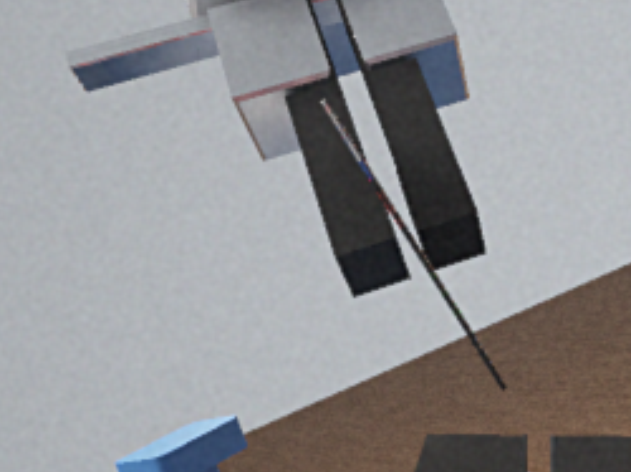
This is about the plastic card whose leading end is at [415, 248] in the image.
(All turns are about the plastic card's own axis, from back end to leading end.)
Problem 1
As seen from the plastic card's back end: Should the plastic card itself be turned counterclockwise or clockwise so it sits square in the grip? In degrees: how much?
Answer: 13° counterclockwise
